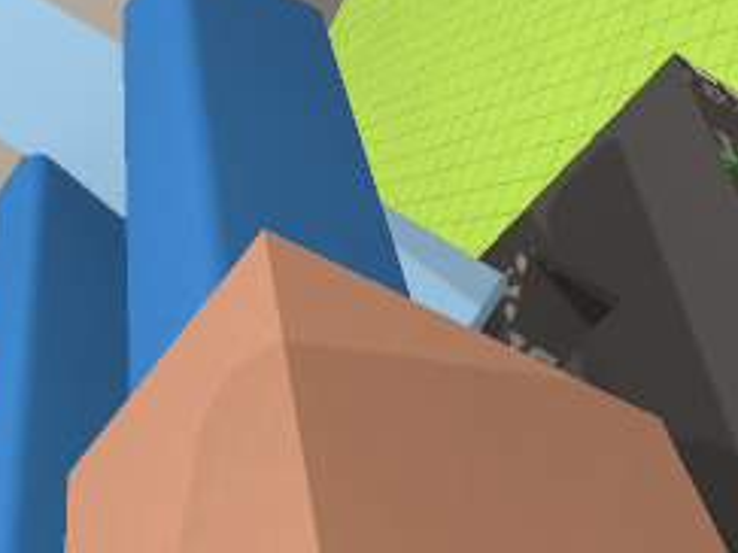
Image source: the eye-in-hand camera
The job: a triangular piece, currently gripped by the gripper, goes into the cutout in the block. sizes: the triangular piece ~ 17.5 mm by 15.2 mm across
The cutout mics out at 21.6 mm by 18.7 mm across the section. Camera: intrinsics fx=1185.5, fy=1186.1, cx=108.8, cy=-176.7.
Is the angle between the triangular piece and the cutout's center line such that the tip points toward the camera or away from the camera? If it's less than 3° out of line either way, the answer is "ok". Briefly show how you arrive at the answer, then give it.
If it were straight, the triangular piece would be seen about 66° from end-on
It's seen about 80° from end-on
Its rear end leans 80 - 66 = 14° away from the camera, so its tip points toward the camera
Answer: Toward
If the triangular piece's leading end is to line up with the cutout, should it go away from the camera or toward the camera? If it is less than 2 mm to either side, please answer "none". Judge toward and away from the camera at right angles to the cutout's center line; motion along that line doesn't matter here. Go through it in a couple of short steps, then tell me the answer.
Tip at (475, 321), cutout at (536, 326)
Gap along the axis ≈ 8.2 mm
Pushed straight in, it lands at (543, 365)
Its miss has a component of 25.1 px toward the camera
Scale that way ≈ 5.02 px/mm
Offset = 25.1 / 5.02 = 5.0 mm
Answer: Away
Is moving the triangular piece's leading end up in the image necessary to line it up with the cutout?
Yes
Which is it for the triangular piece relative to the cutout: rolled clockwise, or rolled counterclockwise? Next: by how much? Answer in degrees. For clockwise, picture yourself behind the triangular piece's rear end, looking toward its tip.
Counterclockwise, 3°
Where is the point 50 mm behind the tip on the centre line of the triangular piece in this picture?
(60, 65)
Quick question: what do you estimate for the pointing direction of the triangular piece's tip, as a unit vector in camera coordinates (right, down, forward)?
[0.85, 0.46, -0.26]
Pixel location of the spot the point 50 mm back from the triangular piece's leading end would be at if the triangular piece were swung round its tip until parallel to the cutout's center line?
(58, 51)
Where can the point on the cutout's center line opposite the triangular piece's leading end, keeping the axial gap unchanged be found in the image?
(470, 284)
